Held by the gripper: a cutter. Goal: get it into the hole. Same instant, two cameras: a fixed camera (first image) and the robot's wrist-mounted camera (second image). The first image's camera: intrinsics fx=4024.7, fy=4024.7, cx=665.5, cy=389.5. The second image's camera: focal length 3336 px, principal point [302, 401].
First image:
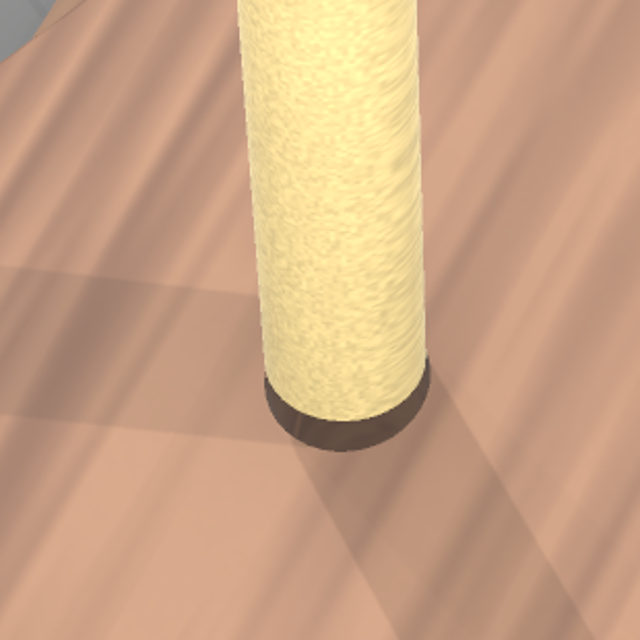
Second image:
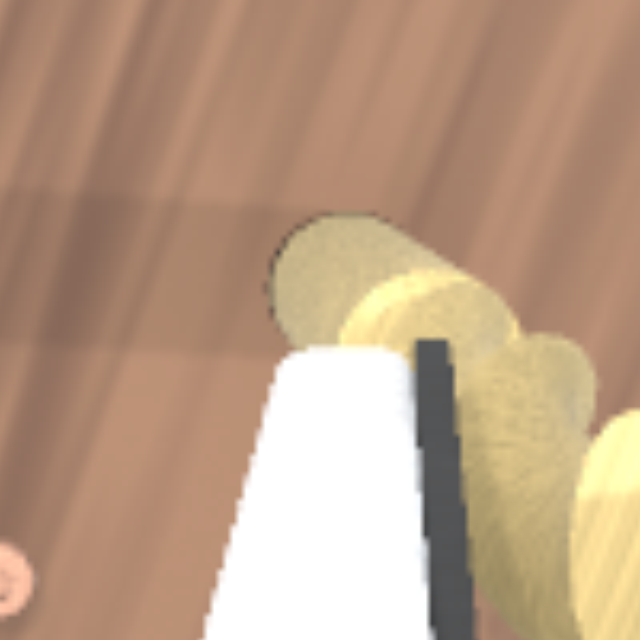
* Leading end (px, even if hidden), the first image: [345, 368]
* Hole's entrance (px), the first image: [347, 377]
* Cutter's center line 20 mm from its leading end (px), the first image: [334, 153]
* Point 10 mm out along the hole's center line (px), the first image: [326, 299]
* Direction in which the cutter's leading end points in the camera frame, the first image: [-0.03, 0.63, 0.78]
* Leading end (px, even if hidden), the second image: [346, 289]
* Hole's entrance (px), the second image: [346, 287]
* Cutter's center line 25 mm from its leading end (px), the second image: [388, 327]
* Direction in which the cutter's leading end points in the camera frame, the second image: [-0.08, -0.12, 0.99]
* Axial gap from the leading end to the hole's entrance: 1 mm
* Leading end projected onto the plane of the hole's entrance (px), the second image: [346, 285]
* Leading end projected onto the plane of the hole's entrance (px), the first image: [347, 375]
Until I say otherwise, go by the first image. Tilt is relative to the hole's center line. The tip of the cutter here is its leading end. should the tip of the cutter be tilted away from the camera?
yes
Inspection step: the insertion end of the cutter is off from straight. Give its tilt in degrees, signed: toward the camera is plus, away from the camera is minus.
9°
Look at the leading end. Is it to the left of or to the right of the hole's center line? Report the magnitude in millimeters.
0 mm
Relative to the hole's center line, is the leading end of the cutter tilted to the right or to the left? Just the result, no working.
Left
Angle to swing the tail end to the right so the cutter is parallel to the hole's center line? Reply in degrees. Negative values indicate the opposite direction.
-8
